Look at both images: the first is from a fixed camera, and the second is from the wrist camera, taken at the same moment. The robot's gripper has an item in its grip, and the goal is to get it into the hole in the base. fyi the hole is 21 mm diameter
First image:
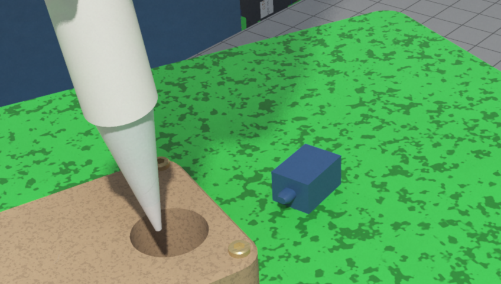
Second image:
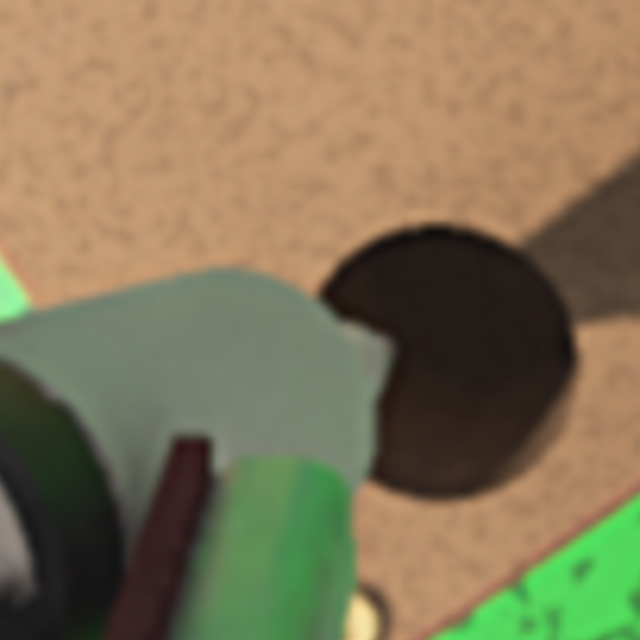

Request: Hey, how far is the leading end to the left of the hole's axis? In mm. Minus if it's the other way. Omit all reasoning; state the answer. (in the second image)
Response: +4

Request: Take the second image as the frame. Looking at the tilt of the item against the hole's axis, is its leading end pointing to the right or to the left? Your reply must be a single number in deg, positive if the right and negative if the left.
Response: +6

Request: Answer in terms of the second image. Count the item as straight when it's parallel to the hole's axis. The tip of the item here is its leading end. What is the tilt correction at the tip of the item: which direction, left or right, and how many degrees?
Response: Left, 6°

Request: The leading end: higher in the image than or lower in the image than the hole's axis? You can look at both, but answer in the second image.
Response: Higher

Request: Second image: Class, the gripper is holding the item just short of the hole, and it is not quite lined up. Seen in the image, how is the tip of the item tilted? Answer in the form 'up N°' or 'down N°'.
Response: down 5°

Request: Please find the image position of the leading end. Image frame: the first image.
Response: (158, 228)

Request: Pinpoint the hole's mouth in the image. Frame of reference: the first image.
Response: (169, 231)

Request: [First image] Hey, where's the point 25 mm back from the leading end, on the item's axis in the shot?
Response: (135, 154)

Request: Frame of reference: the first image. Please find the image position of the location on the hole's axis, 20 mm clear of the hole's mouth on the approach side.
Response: (161, 169)

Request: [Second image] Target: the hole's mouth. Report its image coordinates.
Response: (438, 364)

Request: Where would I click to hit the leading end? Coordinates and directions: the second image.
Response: (381, 349)

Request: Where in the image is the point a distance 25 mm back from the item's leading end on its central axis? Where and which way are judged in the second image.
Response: (293, 389)

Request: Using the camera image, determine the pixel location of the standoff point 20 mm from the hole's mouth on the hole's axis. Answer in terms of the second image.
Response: (410, 423)

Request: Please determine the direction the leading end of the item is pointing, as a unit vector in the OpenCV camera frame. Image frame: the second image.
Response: [0.10, -0.06, 0.99]

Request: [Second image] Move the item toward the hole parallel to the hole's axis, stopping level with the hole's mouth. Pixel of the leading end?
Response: (387, 339)

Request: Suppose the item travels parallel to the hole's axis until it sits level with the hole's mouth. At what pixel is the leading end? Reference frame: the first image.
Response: (160, 240)

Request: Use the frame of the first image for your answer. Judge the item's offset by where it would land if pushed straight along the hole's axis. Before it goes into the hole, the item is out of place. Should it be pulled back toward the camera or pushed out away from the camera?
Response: Pushed out

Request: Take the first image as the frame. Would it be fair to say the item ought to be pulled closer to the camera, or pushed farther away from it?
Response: pushed
